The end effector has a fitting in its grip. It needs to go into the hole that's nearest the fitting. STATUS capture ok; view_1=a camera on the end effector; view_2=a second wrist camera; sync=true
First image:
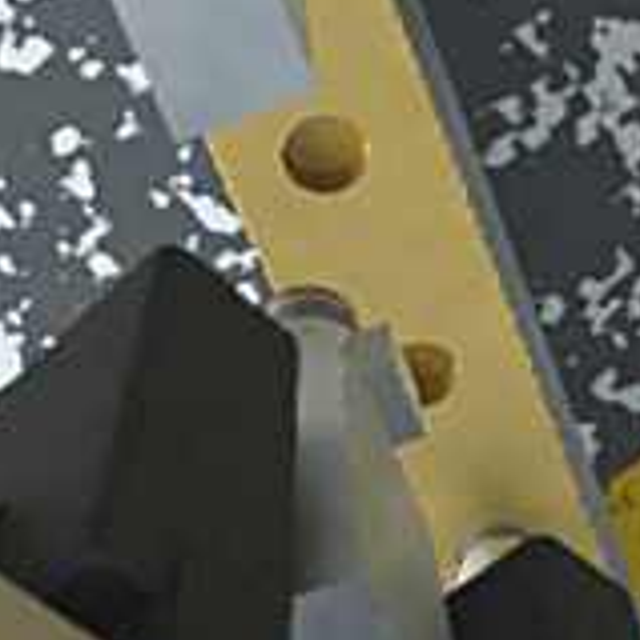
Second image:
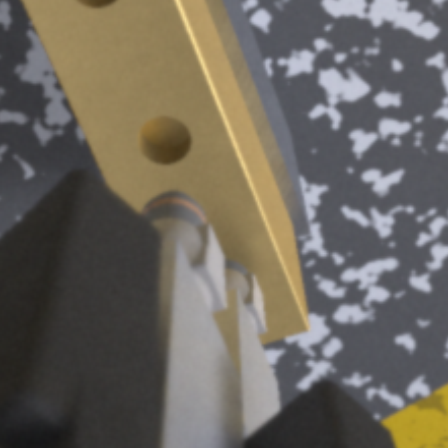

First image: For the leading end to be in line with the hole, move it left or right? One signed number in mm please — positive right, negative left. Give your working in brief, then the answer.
Leading end at (307, 316), hole at (325, 155)
Gap along the axis ≈ 26.4 mm
Pushed straight in, it lands at (299, 193)
Its miss has a component of 29.7 px left
Scale that way ≈ 9.67 px/mm
Offset = 29.7 / 9.67 = 3.1 mm
Answer: 3.1
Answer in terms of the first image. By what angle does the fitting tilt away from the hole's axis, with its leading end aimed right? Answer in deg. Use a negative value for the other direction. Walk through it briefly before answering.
Leading end at (307, 316)
30 mm back along its center line: (322, 543)
If it were straight, that would be at (322, 543)
The difference has a component of 0.0 px left
At about 16.11 px/mm, that's 0.0 / 16.11 = 0.0 mm
Its rear end leans asin(0.0 / 30) = 0° that way
Answer: 0
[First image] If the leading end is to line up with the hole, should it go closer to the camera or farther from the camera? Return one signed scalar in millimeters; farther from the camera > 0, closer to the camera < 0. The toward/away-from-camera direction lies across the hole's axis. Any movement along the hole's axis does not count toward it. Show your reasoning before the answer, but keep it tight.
The first image: leading end at (307, 316), hole at (325, 155)
The second image: leading end at (173, 210), hole at (164, 140)
Let g be the gap along the axis, d the offset away from the first image's camera, and s the offset to the right in the first image
s ≈ -3.1 mm
In the first image it looks 13.4 mm out along the axis: 0.37 g + 0.93 d + 0.03 s = 13.4
In the second image it looks 8.7 mm out along the axis: 0.48 g - 0.86 d + 0.17 s = 8.7
Solving: g = 26.4 mm, d = 4.0 mm
Answer: -4.0
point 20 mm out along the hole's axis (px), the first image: (335, 237)
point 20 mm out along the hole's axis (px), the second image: (156, 210)
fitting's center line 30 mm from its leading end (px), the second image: (158, 398)
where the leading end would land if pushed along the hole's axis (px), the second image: (181, 117)
